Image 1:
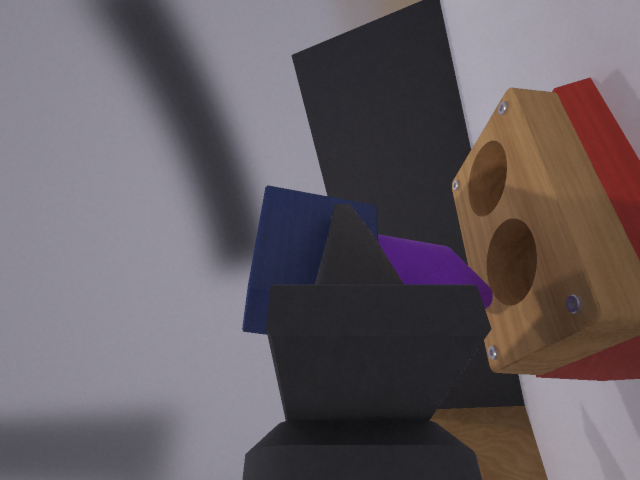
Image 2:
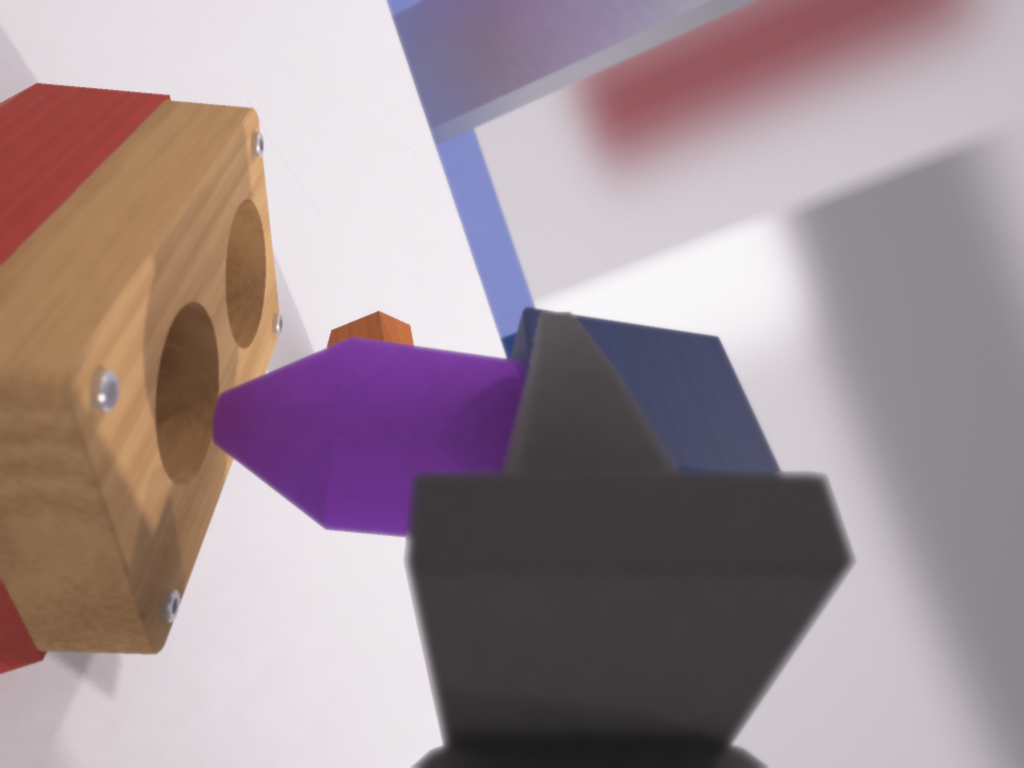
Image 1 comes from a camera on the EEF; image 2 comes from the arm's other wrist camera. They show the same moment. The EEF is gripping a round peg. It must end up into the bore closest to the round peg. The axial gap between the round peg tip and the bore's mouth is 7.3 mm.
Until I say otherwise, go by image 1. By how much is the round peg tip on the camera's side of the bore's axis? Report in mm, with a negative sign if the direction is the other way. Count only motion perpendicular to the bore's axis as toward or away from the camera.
0.8
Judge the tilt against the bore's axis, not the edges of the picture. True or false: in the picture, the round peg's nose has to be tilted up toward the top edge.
True
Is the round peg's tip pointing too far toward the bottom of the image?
Yes
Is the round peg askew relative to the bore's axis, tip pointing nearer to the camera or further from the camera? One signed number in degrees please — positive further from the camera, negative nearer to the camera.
5
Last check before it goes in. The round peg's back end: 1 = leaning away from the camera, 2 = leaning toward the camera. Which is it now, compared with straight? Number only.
2
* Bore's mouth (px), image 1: (508, 261)
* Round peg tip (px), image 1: (485, 297)
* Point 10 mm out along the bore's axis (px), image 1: (477, 259)
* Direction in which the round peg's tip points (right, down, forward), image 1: [0.98, 0.16, 0.15]
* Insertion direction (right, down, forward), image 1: [0.99, 0.08, 0.07]
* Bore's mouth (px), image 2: (191, 393)
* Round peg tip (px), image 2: (218, 418)
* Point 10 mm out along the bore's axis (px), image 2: (261, 397)
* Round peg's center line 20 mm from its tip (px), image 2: (371, 435)
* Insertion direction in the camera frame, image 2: [-0.99, -0.06, -0.08]
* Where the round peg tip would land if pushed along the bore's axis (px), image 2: (161, 414)
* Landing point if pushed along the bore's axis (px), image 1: (509, 298)
